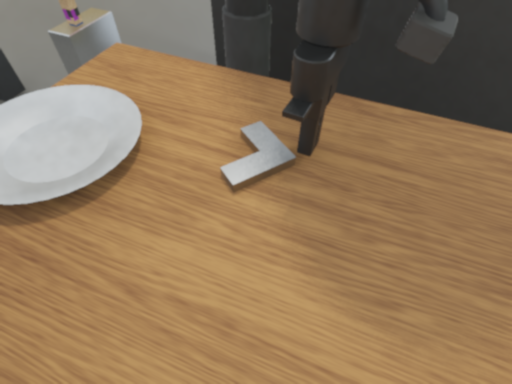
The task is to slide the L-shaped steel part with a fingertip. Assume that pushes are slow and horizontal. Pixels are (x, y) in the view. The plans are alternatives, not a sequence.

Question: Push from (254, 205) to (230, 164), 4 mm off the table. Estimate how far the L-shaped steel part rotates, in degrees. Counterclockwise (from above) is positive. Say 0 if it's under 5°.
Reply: -43

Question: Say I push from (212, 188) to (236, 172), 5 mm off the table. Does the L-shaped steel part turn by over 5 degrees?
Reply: No.

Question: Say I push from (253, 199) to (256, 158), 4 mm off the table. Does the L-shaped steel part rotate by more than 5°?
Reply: Yes

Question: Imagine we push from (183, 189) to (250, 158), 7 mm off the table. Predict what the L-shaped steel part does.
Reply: It slides along with almost no turn.

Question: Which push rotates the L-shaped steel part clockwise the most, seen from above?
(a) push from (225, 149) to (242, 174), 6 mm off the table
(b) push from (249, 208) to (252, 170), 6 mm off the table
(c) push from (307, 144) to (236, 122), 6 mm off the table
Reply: (b)

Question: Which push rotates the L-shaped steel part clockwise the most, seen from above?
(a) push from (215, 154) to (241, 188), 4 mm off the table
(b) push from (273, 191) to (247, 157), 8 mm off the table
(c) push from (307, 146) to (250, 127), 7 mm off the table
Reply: (b)
